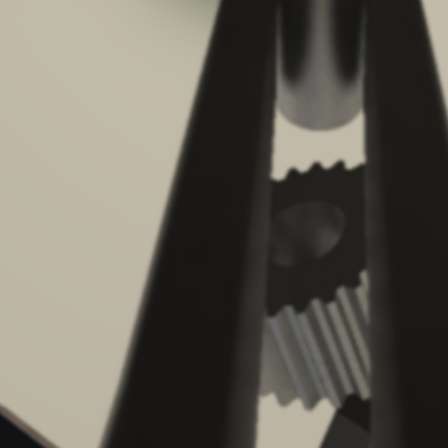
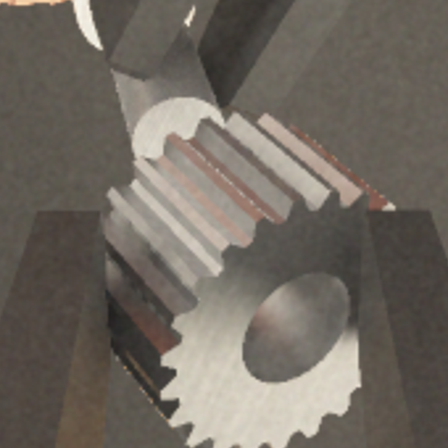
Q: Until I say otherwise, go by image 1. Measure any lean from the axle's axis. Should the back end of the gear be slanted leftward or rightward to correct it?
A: It should be slanted leftward.
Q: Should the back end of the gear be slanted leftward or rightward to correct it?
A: It should be slanted leftward.
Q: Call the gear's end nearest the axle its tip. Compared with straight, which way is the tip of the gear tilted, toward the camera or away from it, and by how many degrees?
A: Away from the camera, 9.6°
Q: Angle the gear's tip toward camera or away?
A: toward
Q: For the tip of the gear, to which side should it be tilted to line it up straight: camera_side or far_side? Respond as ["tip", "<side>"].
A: ["tip", "camera_side"]
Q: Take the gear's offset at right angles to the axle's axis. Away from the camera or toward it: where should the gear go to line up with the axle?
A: Away from it
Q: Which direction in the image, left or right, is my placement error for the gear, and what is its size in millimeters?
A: Left, 1.9 mm
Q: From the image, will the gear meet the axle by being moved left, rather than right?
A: No
